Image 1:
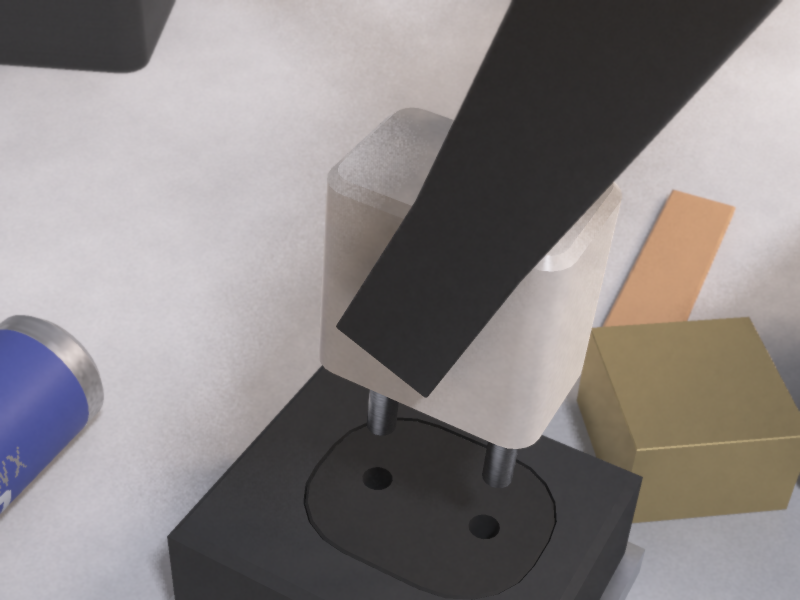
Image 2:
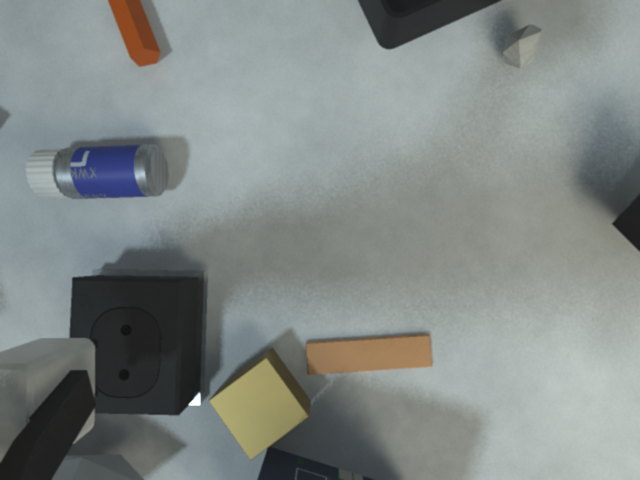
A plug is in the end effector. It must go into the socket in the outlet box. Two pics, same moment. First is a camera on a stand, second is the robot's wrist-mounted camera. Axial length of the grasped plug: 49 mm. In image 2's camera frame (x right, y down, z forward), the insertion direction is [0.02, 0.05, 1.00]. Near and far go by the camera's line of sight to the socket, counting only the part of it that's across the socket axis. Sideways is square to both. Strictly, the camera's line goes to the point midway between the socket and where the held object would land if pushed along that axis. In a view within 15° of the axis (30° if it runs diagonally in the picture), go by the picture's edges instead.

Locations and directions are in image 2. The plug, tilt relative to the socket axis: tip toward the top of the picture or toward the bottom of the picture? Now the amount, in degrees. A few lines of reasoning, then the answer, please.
Tip at [93, 368]
30 mm back along its center line: [39, 398]
If it were straight, that would be at [37, 395]
The difference has a component of 3.7 px toward the bottom of the picture
At about 3.18 px/mm, that's 3.7 / 3.18 = 1.2 mm
Its back end leans asin(1.2 / 30) = 2° that way, so its tip points toward the top of the picture
Answer: 2° up
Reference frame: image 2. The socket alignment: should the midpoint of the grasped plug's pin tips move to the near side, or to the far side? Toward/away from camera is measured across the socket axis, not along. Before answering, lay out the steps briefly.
Image 2: tip at [93, 368], socket at [124, 352]
Image 1: tip at [438, 452], socket at [429, 502]
Let g be the gap along the axis, d the offset away from image 2's camera, and s the offset downward in image 2
s ≈ 0.5 mm
In image 2 it looks 12.0 mm out along the axis: 0.49 g + 0.87 d = 12.0
In image 1 it looks 7.2 mm out along the axis: 0.65 g - 0.76 d + 0.02 s = 7.2
Solving: g = 16.4 mm, d = 4.6 mm
Answer: Near side
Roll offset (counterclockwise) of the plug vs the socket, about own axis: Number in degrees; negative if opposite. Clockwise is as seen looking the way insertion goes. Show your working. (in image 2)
Across its tip, its midline runs from [93, 398] to [93, 338]
Matched to the socket, that would run from [92, 398] to [94, 338]
So it's rolled about 1° counterclockwise
Answer: 1
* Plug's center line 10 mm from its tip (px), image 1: [444, 404]
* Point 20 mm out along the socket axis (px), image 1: [437, 412]
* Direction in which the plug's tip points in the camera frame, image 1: [-0.08, 0.76, 0.65]
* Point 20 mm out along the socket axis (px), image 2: [98, 364]
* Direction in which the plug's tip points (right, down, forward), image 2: [0.00, 0.02, 1.00]
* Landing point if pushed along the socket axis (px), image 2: [115, 357]
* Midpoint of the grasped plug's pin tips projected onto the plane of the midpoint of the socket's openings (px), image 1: [432, 525]
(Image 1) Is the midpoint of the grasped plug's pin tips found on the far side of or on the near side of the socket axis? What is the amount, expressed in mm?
4.6 mm to the near side
